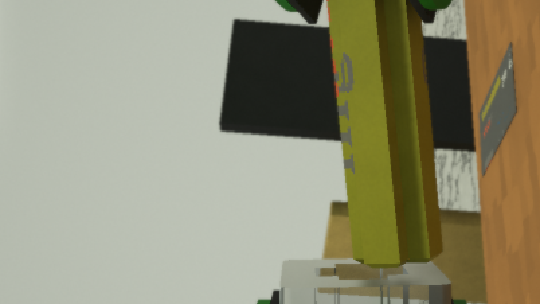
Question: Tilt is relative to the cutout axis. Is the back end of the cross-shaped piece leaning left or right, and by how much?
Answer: Left, 5°
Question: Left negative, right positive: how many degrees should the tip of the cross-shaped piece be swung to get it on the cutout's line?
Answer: -5°
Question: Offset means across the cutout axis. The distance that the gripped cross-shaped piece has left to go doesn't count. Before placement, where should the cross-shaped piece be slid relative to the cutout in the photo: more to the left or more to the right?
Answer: It should be slid more to the left.
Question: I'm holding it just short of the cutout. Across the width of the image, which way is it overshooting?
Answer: To the right.
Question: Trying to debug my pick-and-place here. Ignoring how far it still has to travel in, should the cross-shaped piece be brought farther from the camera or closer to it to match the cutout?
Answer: Farther
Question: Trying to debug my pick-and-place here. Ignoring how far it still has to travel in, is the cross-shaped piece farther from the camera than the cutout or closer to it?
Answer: Closer
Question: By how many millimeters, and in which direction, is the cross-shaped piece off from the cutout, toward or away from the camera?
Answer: 2.5 mm toward the camera
